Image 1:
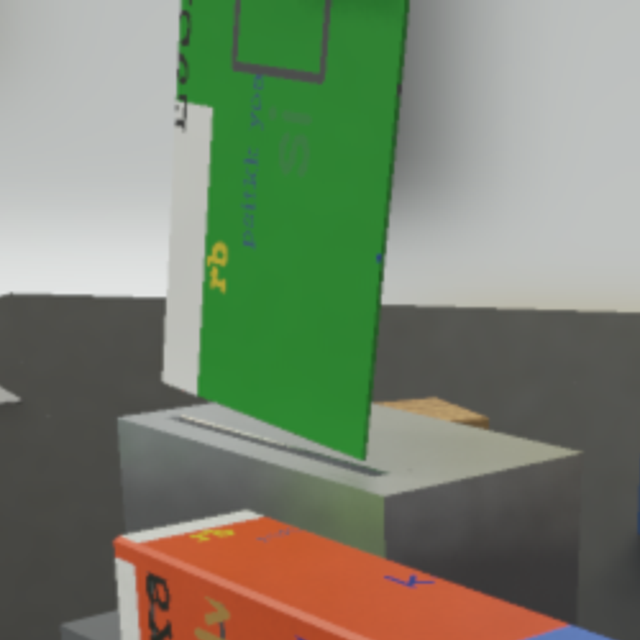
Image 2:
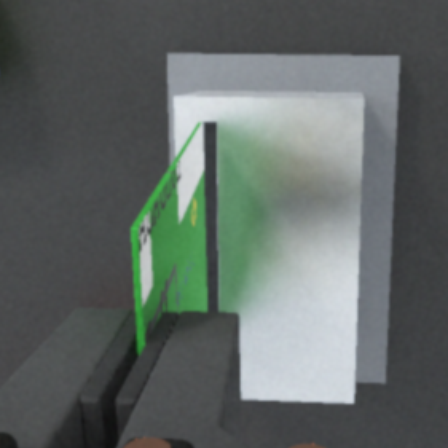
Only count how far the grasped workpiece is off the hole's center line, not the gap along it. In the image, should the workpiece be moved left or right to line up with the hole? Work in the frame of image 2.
Right
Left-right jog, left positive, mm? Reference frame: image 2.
-1.1 mm
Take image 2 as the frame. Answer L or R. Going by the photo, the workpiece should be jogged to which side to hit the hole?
R
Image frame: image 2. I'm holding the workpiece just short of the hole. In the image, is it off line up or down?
up
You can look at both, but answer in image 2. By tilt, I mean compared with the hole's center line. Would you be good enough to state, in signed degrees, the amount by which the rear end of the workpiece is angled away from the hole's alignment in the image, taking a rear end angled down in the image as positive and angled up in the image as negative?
+5°
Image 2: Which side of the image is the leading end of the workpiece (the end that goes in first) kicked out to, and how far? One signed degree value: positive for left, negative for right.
4°
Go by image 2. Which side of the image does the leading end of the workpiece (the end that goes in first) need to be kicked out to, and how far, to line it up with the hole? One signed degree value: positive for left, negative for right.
-4°
